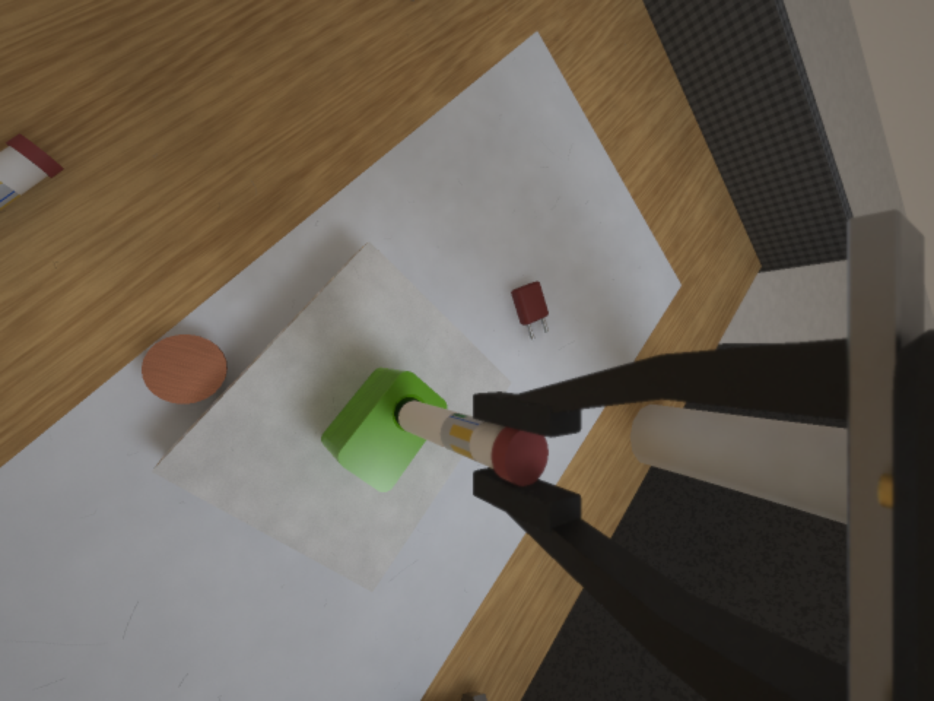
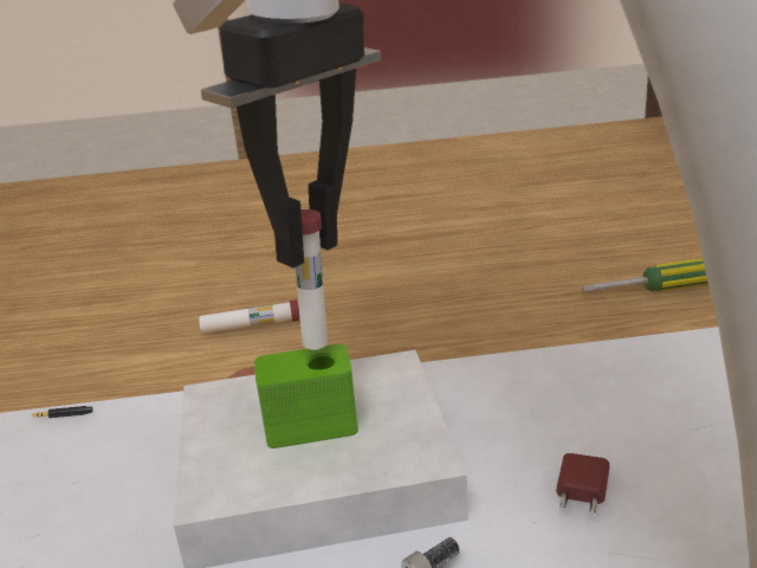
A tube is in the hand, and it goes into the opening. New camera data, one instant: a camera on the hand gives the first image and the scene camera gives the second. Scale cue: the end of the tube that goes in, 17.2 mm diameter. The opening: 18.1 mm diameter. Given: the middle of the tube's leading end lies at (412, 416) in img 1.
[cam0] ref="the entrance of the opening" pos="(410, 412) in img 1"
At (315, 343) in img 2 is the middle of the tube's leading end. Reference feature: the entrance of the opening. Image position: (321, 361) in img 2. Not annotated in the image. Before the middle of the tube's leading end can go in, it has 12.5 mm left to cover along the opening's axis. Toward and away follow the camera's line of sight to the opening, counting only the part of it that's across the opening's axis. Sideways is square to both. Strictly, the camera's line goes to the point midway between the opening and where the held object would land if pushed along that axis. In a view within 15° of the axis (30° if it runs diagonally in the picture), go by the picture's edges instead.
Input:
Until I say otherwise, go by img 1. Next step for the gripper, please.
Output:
Tilt the tube's tail end 4 degrees to the near side, pivoting on its tip. Move the tube 1.4 mm toward the top of the picture and 3.4 mm to the far side. Then guide it straight in.

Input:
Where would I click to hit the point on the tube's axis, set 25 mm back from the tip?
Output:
(433, 423)

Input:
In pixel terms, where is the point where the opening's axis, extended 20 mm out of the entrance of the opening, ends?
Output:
(423, 418)

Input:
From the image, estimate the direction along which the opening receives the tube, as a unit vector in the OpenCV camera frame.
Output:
[-0.50, 0.00, 0.87]

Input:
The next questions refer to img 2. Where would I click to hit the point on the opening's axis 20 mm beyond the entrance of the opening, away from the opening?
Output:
(317, 335)

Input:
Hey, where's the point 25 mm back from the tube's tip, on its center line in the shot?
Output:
(312, 312)

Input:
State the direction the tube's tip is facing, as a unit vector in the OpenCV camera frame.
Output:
[0.03, 0.86, 0.51]

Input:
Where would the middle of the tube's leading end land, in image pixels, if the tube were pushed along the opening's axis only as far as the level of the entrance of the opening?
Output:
(317, 359)

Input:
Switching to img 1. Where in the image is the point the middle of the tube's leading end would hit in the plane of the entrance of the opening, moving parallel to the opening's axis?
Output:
(404, 413)
